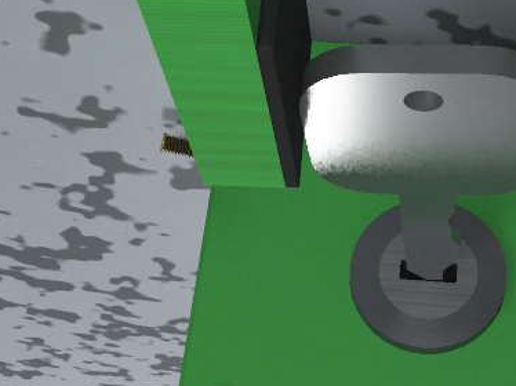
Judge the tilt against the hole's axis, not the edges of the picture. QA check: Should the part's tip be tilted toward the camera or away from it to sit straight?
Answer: The tip should be tilted 2.7° away from the camera.
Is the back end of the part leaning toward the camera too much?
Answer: No
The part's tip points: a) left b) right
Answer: b
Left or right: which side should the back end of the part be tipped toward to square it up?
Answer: Right
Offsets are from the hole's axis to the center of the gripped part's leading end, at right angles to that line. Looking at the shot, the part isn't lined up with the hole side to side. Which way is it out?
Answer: Right
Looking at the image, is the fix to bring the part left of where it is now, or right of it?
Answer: The fix is to bring it left.
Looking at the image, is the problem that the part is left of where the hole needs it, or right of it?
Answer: It's right of it.
